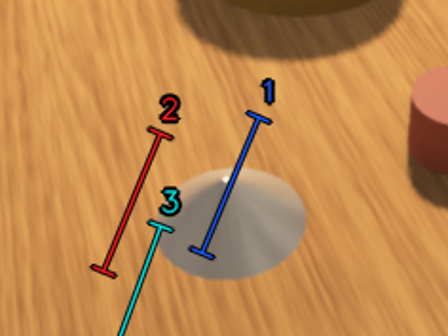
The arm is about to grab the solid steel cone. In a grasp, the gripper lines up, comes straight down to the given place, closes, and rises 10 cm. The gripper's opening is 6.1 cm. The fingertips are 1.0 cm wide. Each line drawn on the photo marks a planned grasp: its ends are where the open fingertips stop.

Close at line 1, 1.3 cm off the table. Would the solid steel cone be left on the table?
Yes
